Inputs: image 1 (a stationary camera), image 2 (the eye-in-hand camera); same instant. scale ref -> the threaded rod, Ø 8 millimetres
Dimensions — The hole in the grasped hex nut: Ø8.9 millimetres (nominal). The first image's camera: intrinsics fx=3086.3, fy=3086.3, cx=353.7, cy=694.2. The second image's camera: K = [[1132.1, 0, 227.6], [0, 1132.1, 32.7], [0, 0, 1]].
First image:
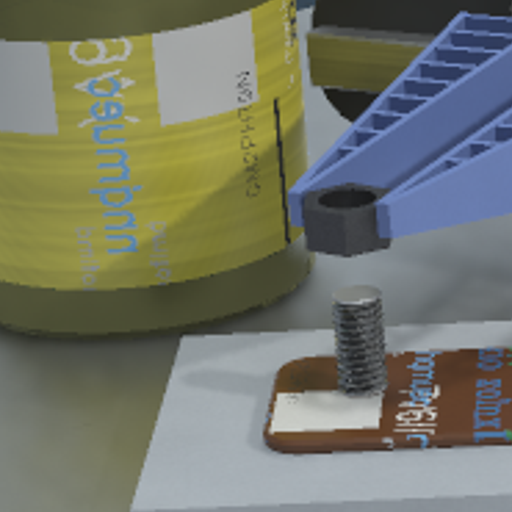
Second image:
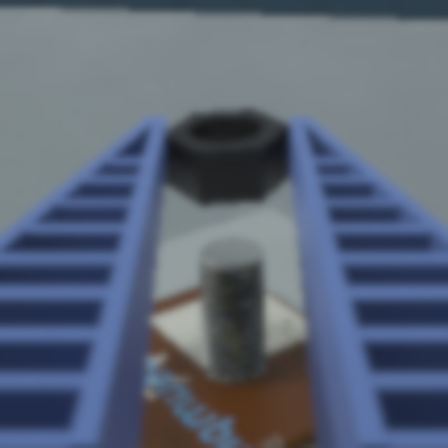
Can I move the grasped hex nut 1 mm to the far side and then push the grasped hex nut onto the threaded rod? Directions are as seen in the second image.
Not yet. That move goes the wrong way. Move the grasped hex nut 1 mm to the near side. Then push it straight on.
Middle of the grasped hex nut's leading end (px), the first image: [349, 241]
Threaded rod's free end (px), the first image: [356, 293]
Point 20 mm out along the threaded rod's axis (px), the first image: [346, 167]
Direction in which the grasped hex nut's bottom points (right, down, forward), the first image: [0.06, 0.88, 0.47]
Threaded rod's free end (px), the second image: [231, 251]
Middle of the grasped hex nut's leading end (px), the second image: [229, 182]
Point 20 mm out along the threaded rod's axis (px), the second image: [226, 93]
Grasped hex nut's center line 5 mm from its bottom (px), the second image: [226, 143]
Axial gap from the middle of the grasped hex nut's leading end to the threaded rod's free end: 9 mm
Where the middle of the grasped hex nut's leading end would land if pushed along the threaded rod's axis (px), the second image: [231, 248]
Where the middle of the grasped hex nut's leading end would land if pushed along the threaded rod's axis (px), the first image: [353, 294]
